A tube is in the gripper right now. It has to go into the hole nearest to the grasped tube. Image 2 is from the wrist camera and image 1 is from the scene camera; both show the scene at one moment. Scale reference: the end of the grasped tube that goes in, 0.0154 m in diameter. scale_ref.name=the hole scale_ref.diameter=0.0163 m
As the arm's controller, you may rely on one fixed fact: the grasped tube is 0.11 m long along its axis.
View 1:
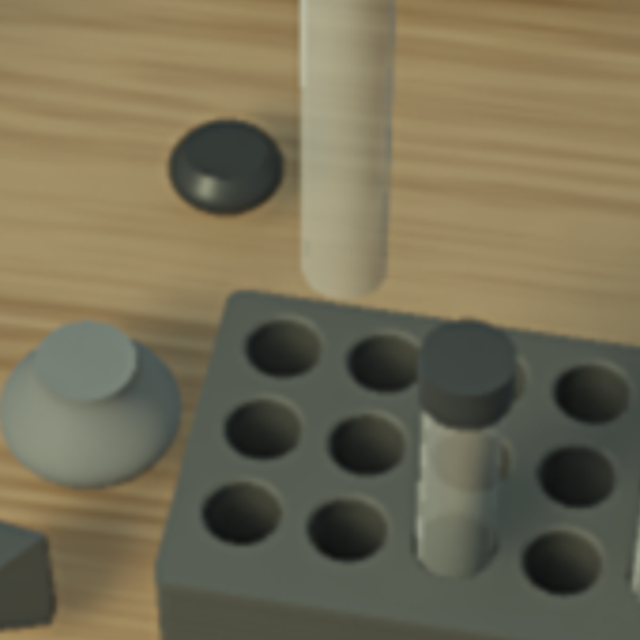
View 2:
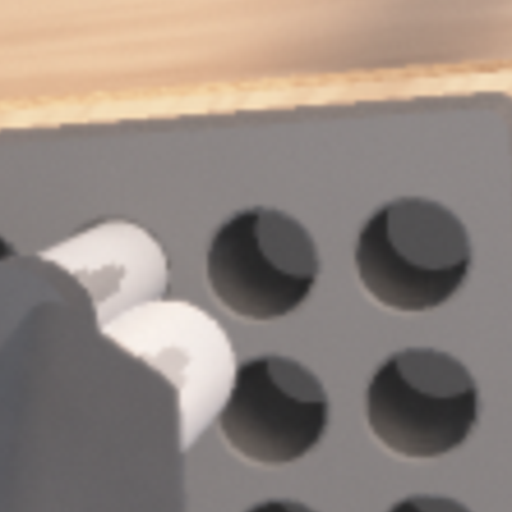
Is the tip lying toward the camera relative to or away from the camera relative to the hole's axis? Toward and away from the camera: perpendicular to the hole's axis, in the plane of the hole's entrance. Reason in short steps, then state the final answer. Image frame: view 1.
Tip at [345, 270], hole at [348, 527]
Gap along the axis ≈ 78.7 mm
Pushed straight in, it lands at [342, 521]
Its miss has a component of 6.1 px away from the camera
Scale that way ≈ 3.95 px/mm
Offset = 6.1 / 3.95 = 1.5 mm
=> Away
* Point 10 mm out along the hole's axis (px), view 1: [348, 499]
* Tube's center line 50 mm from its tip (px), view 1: [347, 75]
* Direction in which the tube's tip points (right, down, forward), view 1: [0.01, 0.54, 0.84]
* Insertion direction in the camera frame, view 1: [0.01, 0.54, 0.84]
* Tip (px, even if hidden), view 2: [167, 367]
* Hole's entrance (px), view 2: [259, 266]
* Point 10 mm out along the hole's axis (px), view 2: [249, 275]
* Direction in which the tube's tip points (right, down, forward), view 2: [0.21, -0.21, 0.96]
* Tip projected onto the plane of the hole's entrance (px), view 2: [271, 274]

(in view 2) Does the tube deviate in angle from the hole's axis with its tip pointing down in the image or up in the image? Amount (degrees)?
0°

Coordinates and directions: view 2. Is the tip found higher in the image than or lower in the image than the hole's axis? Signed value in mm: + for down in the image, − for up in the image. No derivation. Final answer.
1.1

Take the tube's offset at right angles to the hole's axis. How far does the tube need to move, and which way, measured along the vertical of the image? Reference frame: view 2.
1.1 mm toward the top
